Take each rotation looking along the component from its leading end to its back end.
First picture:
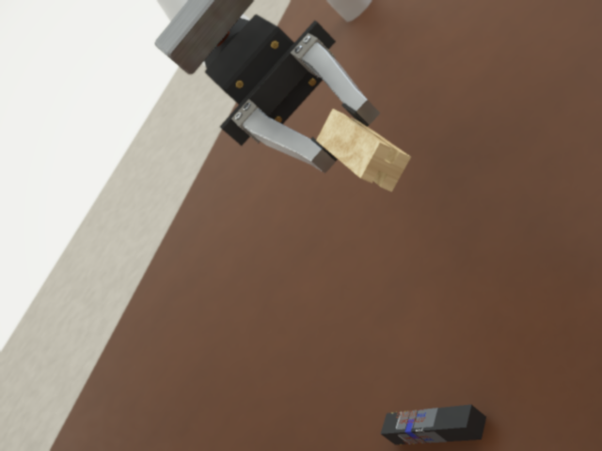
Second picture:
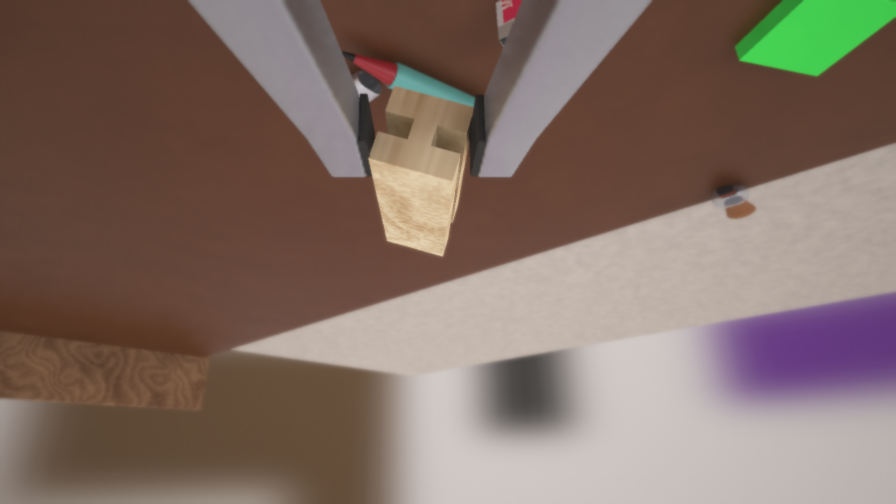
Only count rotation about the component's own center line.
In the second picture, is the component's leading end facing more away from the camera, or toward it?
away
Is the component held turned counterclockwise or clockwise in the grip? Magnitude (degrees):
counterclockwise, 16.6 deg
